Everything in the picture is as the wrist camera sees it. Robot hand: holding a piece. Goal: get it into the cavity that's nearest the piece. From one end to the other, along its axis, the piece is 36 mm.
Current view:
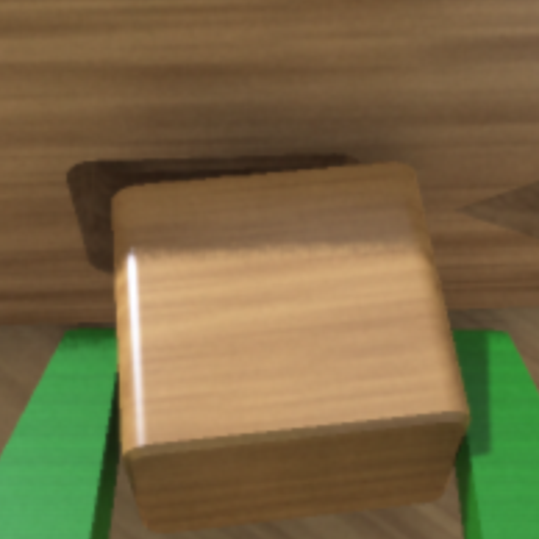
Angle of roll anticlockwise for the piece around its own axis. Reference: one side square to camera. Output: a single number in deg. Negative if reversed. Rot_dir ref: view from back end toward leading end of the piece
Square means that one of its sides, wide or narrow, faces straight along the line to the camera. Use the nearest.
-3
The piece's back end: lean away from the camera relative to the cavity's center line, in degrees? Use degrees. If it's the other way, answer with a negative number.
0
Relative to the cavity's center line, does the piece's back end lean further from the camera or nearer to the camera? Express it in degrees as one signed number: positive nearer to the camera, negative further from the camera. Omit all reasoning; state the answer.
0
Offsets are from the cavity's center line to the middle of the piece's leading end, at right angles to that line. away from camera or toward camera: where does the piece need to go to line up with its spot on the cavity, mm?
away from camera, 8 mm
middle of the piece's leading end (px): x=265, y=229
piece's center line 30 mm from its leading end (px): x=292, y=432
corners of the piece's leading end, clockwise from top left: x=116, y=186, x=409, y=159, x=393, y=265, x=138, y=290
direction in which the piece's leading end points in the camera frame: [-0.13, -0.83, 0.54]
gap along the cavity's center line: 8 mm
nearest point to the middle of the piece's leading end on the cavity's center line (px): x=219, y=263
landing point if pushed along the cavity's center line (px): x=264, y=182
